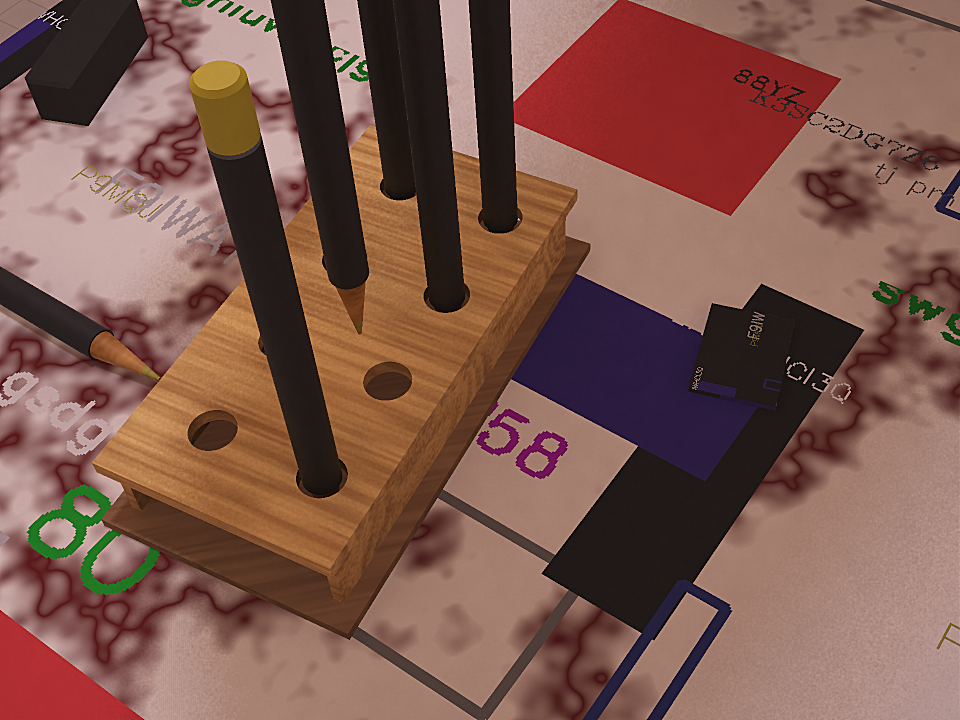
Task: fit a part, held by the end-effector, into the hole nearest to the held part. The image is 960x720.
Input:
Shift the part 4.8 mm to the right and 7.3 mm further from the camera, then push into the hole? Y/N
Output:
No. That move goes the wrong way. Tilt the part's back end 3° further from the camera, pivoting on its leading end. Shift the part 4.8 mm to the right and 7.3 mm nearer to the camera. Then guide it straight in.

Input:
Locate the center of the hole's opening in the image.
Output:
(387, 380)

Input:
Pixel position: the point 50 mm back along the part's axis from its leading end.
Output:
(333, 194)

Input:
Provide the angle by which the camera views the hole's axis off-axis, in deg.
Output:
38°

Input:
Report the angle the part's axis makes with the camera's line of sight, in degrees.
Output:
38°

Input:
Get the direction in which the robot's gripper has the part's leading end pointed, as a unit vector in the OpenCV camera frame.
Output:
[0.04, 0.59, 0.81]

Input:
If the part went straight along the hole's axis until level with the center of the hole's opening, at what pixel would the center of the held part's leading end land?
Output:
(365, 362)

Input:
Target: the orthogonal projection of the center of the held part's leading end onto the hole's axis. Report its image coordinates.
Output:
(382, 351)
